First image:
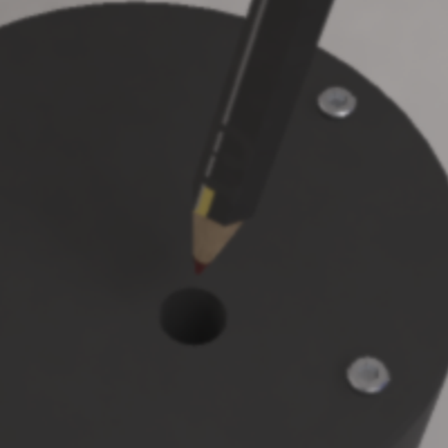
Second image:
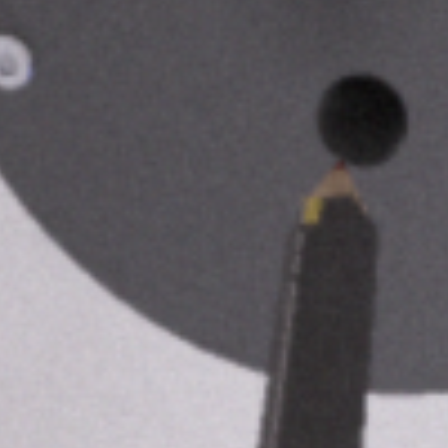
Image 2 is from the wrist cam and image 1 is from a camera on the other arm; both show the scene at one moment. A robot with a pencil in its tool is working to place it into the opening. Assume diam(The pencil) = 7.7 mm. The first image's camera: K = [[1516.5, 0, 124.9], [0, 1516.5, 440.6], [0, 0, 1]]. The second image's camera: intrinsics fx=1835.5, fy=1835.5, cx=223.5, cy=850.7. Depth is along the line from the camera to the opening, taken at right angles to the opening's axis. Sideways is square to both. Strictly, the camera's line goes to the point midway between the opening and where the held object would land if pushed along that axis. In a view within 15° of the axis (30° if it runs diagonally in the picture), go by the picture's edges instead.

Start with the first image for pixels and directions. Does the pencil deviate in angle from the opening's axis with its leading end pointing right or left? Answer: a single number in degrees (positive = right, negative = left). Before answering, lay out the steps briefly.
Leading end at (197, 272)
30 mm back along its center line: (262, 87)
If it were straight, that would be at (216, 97)
The difference has a component of 44.1 px right
At about 9.97 px/mm, that's 44.1 / 9.97 = 4.4 mm
Its tail end leans asin(4.4 / 30) = 8° that way, so its leading end points left
=> -8
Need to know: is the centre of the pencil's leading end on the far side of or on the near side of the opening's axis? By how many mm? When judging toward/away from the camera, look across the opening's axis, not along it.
0.0 mm
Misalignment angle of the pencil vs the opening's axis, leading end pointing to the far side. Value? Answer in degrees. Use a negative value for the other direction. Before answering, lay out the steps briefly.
Leading end at (197, 272)
30 mm back along its center line: (262, 87)
If it were straight, that would be at (216, 97)
The difference has a component of 17.9 px to the far side
At about 7.57 px/mm, that's 17.9 / 7.57 = 2.4 mm
Its tail end leans asin(2.4 / 30) = 5° that way, so its leading end points to the near side
=> -5
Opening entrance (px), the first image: (192, 316)
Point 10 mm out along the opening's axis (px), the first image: (198, 268)
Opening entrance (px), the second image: (362, 121)
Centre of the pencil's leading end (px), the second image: (339, 166)
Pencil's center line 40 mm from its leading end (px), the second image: (313, 416)
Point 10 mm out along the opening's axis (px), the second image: (338, 169)
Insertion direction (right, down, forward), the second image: [0.26, -0.69, 0.68]
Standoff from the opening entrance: 9.3 mm
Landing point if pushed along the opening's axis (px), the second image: (362, 121)
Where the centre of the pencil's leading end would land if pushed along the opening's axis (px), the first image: (193, 316)
